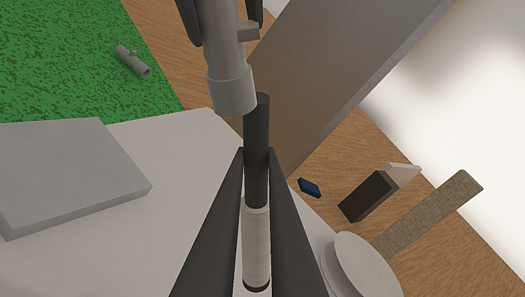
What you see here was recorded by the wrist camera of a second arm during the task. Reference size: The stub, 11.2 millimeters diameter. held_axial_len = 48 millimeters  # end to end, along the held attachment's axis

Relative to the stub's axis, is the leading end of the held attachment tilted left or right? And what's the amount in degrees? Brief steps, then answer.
Leading end at (235, 106)
30 mm back along its center line: (219, 27)
If it were straight, that would be at (232, 25)
The difference has a component of 12.9 px left
At about 3.04 px/mm, that's 12.9 / 3.04 = 4.2 mm
Its tail end leans asin(4.2 / 30) = 8° that way, so its leading end points right
Answer: 8° right
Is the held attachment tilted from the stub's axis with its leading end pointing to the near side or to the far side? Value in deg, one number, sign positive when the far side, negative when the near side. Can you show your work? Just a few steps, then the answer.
If it were straight, the held attachment would be seen about 62° from end-on
It's seen about 62° from end-on
Its tail end leans 62 - 62 = 0°
Answer: 0
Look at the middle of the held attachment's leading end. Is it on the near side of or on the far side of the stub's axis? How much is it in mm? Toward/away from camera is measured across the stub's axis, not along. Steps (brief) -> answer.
Leading end at (235, 106), stub at (256, 97)
Gap along the axis ≈ 1.2 mm
Pushed straight on, it lands at (235, 109)
Its miss has a component of 11.3 px to the near side
Scale that way ≈ 1.19 px/mm
Offset = 11.3 / 1.19 = 9.5 mm
Answer: 9.5 mm to the near side
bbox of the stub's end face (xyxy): [242, 91, 269, 104]
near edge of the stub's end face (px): (256, 104)
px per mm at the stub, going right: 2.5
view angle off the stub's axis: 63°
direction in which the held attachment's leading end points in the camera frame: [0.13, 0.80, 0.58]
